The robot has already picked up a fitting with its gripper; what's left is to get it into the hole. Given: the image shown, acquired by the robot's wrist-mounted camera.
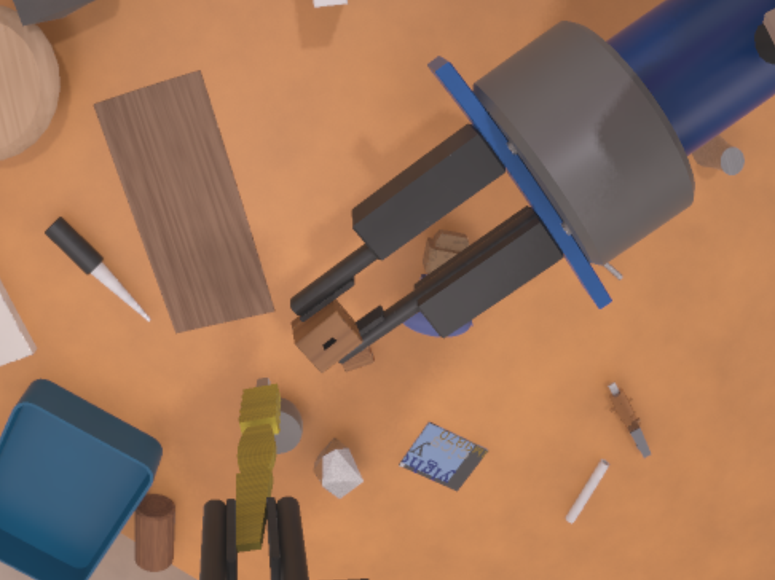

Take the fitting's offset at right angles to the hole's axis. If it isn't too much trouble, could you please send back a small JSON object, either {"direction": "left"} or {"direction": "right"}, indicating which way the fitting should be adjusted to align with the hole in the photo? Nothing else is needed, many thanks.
{"direction": "right"}
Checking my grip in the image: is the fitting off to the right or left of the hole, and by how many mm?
Left, 25.0 mm
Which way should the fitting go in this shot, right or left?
It should go right.
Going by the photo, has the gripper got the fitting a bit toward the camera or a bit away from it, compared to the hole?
A bit away from the camera, 8.8 mm.
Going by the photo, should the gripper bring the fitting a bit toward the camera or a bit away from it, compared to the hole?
A bit toward the camera, 8.8 mm.
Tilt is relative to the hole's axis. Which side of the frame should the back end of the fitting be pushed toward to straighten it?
Right
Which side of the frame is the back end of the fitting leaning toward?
Left
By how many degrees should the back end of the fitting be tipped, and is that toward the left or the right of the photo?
3°, toward the right.
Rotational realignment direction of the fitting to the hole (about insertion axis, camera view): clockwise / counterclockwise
counterclockwise
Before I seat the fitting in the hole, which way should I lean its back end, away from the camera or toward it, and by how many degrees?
Away from the camera, by 3 degrees.
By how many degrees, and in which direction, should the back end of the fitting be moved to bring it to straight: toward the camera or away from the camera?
3°, away from the camera
